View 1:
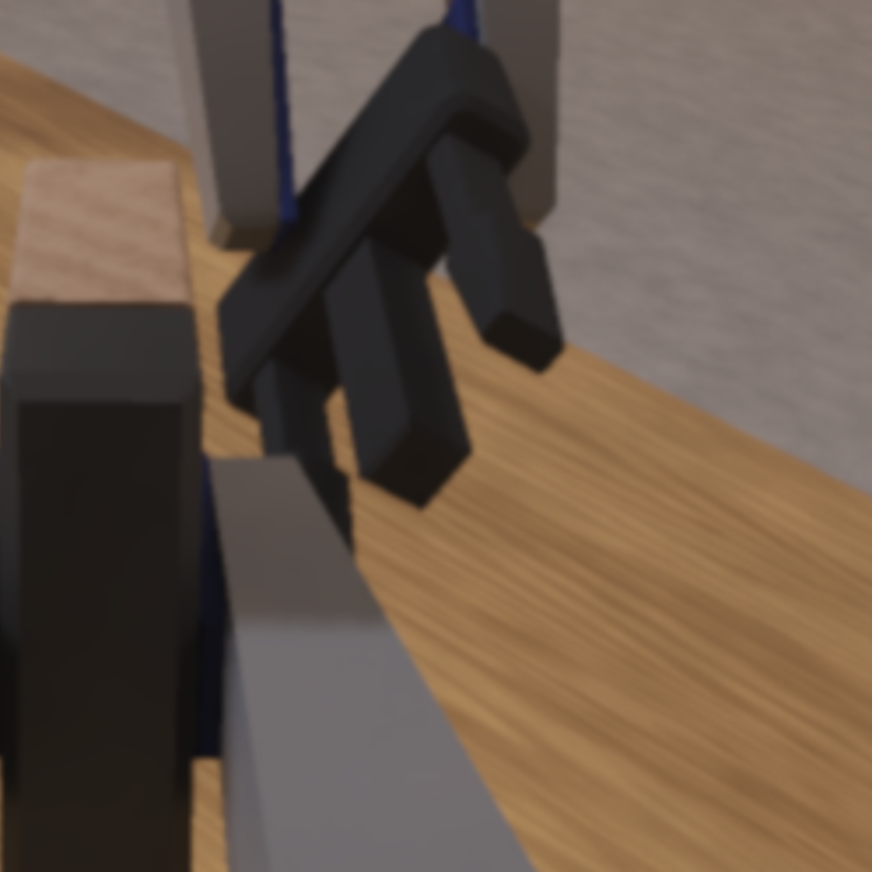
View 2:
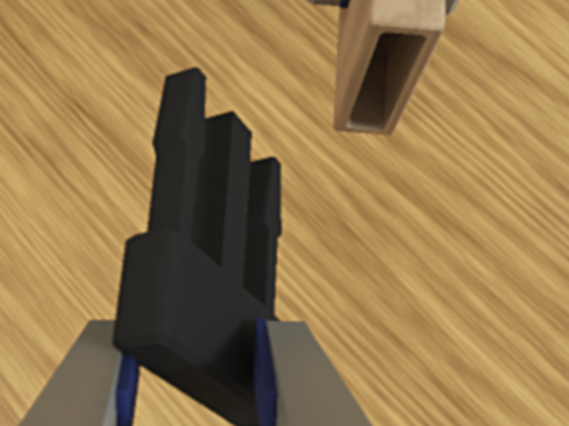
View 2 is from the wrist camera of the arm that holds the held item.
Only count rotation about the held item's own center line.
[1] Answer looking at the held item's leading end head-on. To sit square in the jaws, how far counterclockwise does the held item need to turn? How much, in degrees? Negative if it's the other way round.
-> 30
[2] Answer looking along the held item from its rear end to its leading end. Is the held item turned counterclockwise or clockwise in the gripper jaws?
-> counterclockwise
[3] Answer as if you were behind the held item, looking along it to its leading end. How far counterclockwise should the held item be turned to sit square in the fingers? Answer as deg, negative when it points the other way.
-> -30
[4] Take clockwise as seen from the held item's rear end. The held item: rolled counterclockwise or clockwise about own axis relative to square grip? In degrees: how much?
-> 30° counterclockwise
